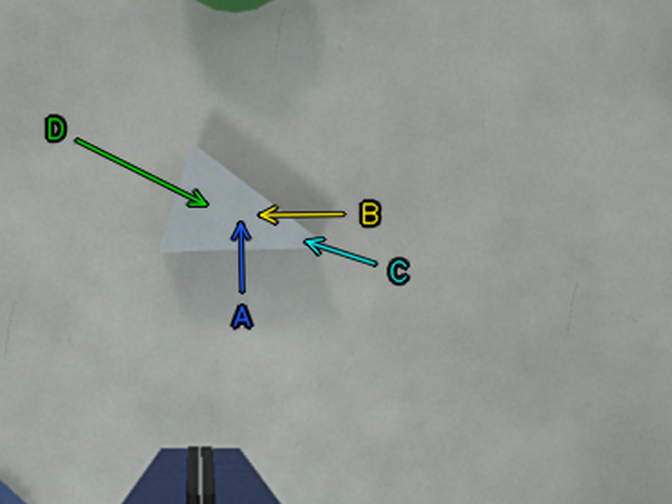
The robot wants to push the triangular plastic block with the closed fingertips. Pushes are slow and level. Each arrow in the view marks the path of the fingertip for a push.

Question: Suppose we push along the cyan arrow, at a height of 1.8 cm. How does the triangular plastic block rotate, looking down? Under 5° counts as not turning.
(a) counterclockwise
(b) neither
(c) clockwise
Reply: b
